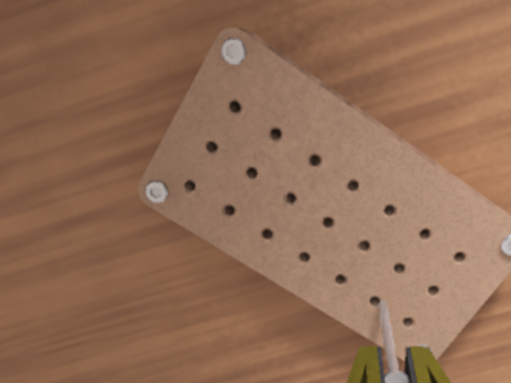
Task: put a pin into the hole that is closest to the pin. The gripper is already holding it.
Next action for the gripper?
Move the pin 2.2 mm left and 0.7 mm farther from the camera. Then slide it straight in.
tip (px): [381, 300]
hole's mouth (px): [374, 301]
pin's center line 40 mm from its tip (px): [392, 362]
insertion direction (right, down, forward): [0.00, -0.41, 0.91]
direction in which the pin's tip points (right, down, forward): [0.00, -0.41, 0.91]
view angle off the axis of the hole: 23°
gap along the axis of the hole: 1.2 mm
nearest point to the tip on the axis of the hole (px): [375, 303]
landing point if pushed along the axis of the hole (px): [381, 298]
